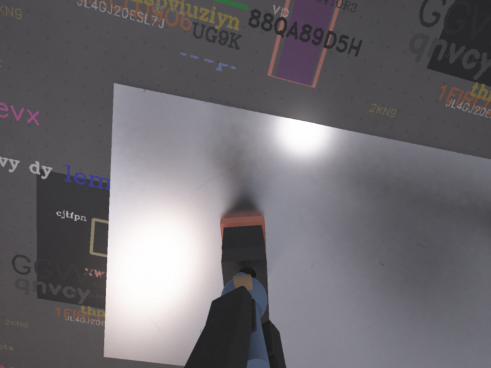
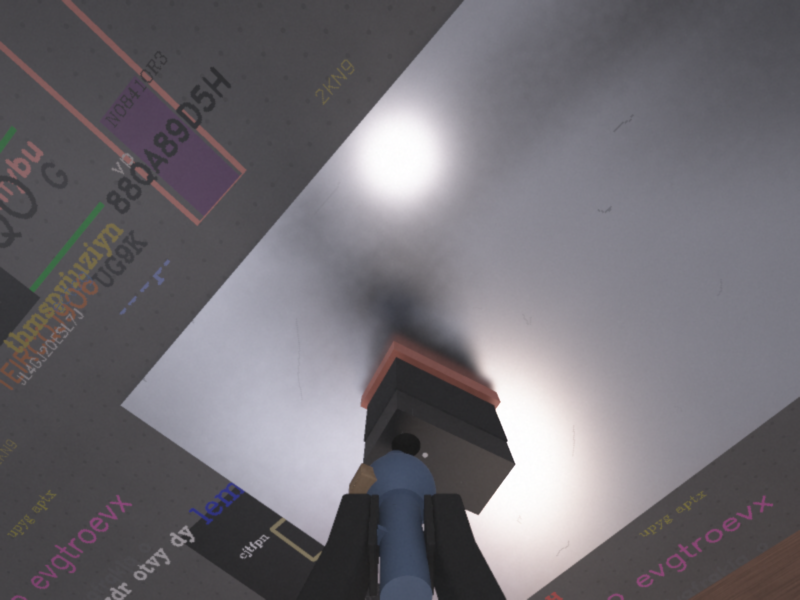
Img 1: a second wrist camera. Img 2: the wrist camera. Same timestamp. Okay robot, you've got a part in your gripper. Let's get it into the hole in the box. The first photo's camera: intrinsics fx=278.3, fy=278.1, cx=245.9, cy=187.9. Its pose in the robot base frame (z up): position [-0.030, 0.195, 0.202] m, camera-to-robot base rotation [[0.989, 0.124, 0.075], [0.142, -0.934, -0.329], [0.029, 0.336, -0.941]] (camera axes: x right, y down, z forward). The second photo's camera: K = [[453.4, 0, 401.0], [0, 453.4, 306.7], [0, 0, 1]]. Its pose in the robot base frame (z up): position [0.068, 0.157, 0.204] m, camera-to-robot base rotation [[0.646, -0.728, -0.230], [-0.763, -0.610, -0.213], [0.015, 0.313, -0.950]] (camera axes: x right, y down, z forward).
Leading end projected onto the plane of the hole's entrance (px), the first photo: [240, 272]
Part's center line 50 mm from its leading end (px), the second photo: [404, 569]
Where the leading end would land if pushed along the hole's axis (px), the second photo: [395, 450]
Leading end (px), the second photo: [395, 461]
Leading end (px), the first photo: [240, 278]
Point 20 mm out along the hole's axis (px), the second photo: [407, 480]
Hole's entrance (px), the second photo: [406, 445]
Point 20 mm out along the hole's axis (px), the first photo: [248, 297]
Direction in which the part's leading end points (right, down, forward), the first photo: [-0.11, -0.33, 0.94]
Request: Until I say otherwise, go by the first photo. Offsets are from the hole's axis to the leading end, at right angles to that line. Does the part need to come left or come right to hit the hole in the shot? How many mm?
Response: Right, 4 mm
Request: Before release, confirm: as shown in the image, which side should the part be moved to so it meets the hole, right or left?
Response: Right
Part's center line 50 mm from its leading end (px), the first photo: [251, 352]
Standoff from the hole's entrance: 7 mm
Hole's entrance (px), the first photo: [247, 275]
